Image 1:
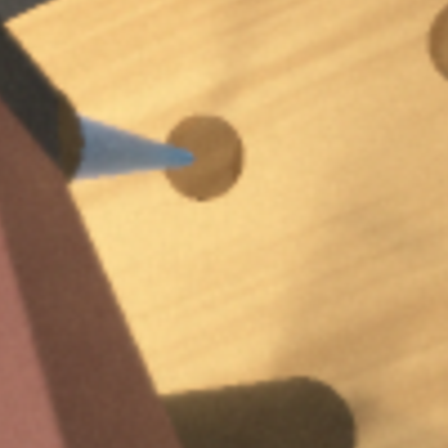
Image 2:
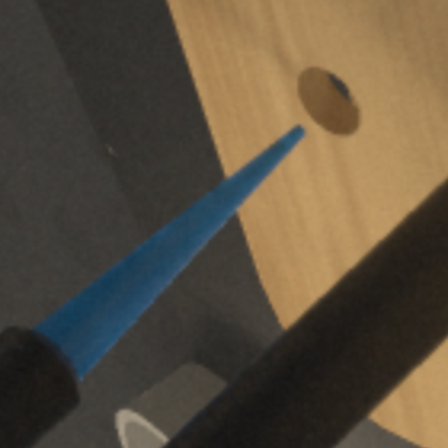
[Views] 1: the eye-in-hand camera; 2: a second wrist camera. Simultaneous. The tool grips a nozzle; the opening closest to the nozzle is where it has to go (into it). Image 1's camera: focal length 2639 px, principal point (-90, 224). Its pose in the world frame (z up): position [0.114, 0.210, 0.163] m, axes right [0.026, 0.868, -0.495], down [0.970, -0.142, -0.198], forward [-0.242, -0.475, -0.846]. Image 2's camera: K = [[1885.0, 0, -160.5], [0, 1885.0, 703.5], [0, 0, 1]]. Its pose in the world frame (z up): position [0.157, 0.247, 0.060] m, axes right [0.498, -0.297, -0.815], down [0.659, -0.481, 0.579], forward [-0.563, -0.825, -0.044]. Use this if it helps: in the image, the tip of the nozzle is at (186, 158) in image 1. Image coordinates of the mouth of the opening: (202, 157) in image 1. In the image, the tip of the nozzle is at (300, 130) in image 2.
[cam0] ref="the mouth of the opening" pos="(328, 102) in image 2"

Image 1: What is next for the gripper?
It's lined up and straight, so guide it straight in.
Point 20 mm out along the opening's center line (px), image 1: (96, 146)
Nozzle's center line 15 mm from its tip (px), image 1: (106, 150)
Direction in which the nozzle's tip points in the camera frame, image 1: [0.44, 0.01, 0.90]
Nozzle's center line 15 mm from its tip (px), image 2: (165, 254)
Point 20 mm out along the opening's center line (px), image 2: (148, 266)
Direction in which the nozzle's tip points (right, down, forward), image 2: [0.71, -0.67, 0.19]
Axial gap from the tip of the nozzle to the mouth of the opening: 3.5 mm
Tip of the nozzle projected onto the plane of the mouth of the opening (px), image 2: (330, 102)
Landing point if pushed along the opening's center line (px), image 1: (203, 160)

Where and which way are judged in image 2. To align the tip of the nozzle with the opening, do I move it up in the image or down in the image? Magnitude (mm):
0.2 mm up
